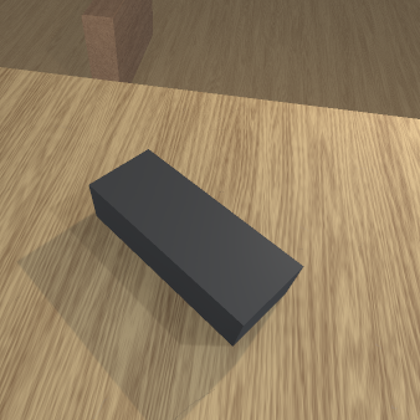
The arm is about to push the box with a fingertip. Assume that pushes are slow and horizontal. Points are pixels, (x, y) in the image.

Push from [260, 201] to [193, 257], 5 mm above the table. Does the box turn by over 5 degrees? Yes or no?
Yes
